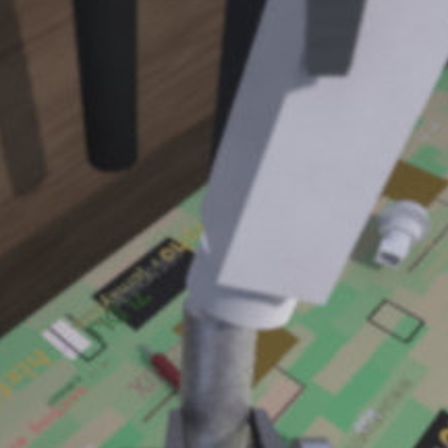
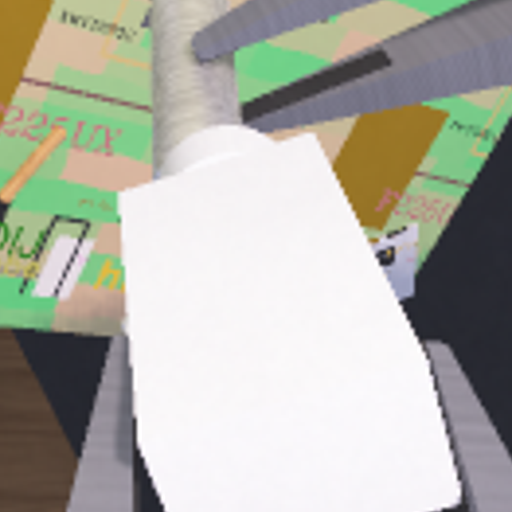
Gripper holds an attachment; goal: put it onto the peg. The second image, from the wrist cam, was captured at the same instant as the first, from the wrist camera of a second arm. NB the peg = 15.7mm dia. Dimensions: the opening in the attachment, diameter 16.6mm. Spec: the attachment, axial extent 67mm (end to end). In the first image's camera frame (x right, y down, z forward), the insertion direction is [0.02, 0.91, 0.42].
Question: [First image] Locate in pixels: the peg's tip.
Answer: (220, 305)

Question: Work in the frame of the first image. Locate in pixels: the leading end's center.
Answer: (237, 297)

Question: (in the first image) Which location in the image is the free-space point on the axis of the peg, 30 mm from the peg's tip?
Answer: (230, 162)

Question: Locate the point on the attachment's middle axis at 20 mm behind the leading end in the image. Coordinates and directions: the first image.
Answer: (273, 207)

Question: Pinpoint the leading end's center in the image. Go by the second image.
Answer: (224, 186)

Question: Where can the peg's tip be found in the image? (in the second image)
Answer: (200, 187)

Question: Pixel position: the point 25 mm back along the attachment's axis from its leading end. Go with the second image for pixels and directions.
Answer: (246, 266)

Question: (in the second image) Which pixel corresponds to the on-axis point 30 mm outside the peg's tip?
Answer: (209, 327)

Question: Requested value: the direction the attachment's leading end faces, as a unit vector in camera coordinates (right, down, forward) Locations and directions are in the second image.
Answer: [-0.04, -0.41, 0.91]

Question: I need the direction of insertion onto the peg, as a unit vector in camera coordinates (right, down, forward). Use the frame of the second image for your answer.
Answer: [0.01, -0.64, 0.77]

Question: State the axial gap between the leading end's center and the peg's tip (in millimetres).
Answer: 4 mm

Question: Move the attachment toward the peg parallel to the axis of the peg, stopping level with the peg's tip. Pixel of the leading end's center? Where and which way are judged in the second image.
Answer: (222, 170)

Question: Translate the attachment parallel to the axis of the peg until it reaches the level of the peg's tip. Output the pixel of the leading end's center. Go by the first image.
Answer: (235, 315)

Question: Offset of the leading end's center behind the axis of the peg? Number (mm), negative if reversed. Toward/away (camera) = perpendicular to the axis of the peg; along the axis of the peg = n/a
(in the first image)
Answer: -4

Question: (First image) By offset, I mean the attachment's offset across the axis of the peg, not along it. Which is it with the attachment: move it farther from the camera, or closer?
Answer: Move it farther from the camera, 4 mm.

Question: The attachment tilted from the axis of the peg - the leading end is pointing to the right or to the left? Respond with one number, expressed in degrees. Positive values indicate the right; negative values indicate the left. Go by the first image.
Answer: -14.7

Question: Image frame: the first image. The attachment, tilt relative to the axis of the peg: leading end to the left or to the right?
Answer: Left

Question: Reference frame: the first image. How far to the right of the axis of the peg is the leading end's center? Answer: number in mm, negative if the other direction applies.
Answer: 3

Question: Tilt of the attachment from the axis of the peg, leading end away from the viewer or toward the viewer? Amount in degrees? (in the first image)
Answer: Away, 4.8°

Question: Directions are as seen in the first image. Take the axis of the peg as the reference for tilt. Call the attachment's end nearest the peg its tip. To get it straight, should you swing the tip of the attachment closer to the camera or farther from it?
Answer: closer
